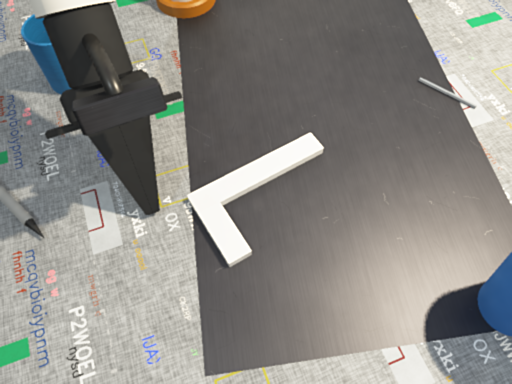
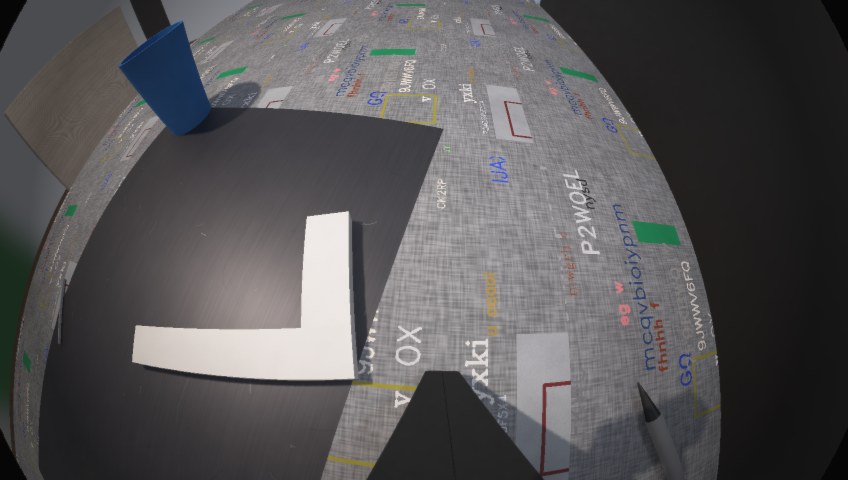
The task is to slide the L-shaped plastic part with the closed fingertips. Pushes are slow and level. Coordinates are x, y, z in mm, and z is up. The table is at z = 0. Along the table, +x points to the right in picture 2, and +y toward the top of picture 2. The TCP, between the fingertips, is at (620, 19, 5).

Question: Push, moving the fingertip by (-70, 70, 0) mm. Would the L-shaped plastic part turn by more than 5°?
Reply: Yes

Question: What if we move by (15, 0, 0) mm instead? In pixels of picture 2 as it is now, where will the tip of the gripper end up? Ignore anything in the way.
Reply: (472, 375)

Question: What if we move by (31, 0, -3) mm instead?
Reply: (502, 373)
